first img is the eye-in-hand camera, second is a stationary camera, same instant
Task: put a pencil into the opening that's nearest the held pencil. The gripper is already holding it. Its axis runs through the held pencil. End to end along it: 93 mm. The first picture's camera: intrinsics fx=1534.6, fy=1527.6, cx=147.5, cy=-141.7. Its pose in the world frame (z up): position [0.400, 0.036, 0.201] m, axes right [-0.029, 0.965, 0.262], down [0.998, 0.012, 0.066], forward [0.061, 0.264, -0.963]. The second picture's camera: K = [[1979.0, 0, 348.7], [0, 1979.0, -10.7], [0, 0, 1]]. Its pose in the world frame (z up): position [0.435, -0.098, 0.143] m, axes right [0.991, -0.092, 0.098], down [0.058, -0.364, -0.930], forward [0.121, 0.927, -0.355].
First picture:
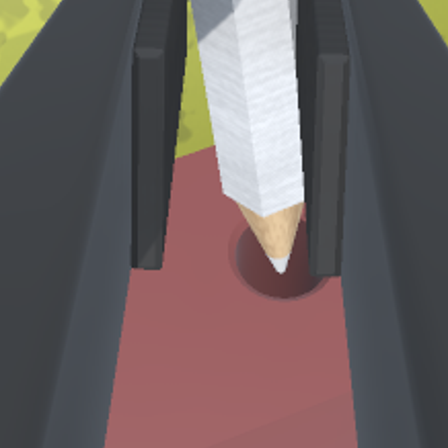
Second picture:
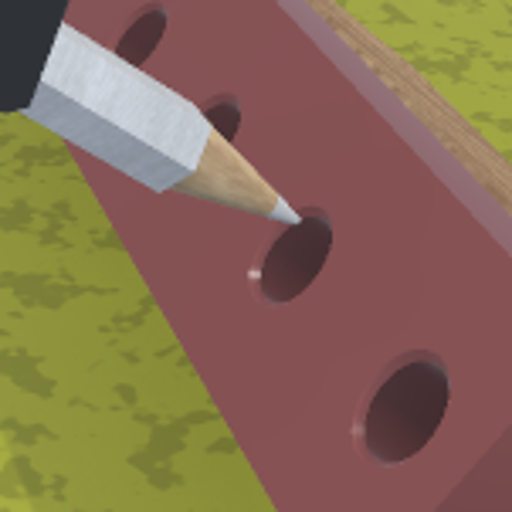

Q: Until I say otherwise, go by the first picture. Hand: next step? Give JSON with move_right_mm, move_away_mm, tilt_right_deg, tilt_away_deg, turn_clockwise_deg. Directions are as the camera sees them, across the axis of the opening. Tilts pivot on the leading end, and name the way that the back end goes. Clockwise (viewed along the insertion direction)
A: {"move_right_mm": 0.0, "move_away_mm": 4.5, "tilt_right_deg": 6, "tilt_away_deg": 0, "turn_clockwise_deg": 0}
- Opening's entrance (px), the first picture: (282, 251)
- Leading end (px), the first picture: (280, 268)
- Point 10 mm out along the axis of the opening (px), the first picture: (285, 206)
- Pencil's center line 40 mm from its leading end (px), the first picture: (251, 51)
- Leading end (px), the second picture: (296, 220)
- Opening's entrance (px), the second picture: (290, 255)
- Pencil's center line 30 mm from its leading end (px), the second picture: (100, 102)
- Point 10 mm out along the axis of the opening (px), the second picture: (229, 212)
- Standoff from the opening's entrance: 4 mm
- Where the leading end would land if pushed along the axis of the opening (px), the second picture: (320, 238)
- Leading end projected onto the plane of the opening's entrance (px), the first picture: (279, 286)
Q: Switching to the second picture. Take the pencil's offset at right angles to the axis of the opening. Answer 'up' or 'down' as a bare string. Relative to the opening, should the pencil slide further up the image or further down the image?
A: down
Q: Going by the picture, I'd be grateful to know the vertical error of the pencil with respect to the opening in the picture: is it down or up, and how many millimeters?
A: Up, 4 mm
